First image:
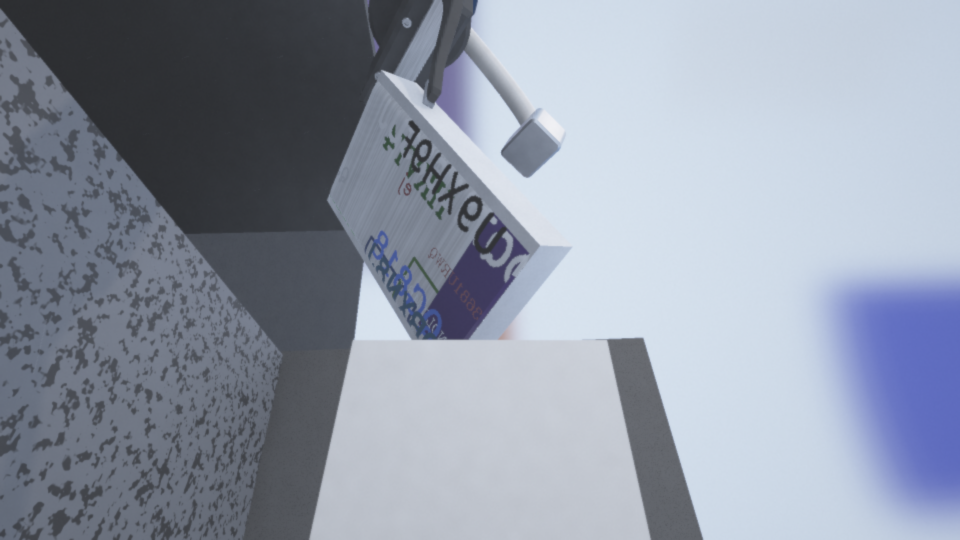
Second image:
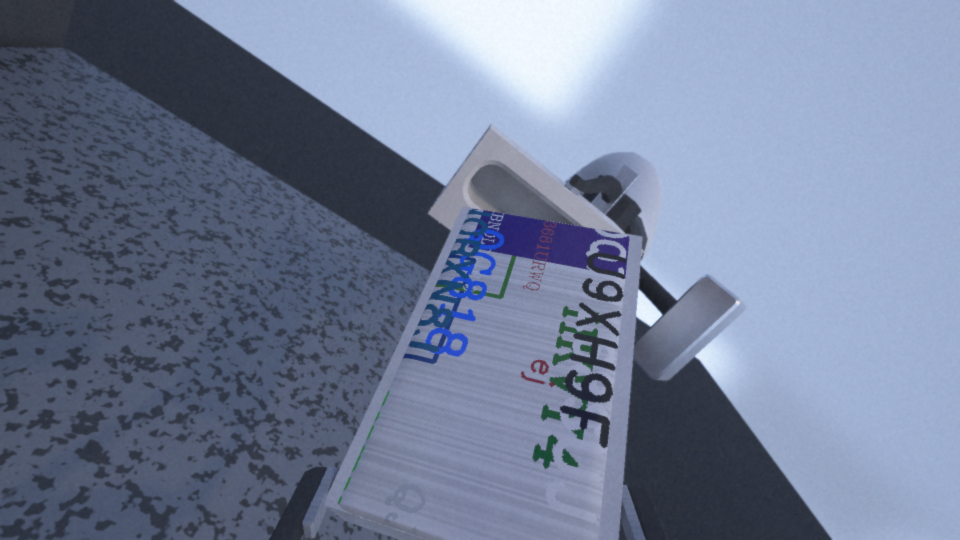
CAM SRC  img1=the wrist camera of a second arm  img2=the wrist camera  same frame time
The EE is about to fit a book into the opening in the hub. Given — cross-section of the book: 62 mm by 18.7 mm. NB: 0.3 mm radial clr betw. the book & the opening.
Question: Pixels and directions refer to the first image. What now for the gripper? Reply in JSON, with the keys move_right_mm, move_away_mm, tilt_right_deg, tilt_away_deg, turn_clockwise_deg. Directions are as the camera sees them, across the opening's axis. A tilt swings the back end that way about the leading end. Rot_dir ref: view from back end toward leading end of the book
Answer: {"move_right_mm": -3.4, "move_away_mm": -0.3, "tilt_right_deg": 32, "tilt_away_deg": 8, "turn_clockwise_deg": 35}
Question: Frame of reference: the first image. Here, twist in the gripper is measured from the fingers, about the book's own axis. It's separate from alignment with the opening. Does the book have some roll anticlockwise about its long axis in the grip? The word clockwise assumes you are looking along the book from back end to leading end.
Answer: Yes
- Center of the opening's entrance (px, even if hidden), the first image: [490, 438]
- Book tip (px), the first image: [499, 319]
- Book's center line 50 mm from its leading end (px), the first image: [423, 218]
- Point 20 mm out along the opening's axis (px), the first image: [489, 368]
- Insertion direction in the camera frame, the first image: [0.00, 0.76, -0.65]
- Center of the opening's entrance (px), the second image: [531, 220]
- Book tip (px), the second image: [545, 237]
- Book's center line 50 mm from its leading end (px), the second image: [511, 361]
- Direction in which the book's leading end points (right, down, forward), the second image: [0.28, -0.74, 0.61]
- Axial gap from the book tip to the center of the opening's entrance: 37 mm
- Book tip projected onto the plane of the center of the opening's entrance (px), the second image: [536, 213]
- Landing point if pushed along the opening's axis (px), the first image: [504, 439]
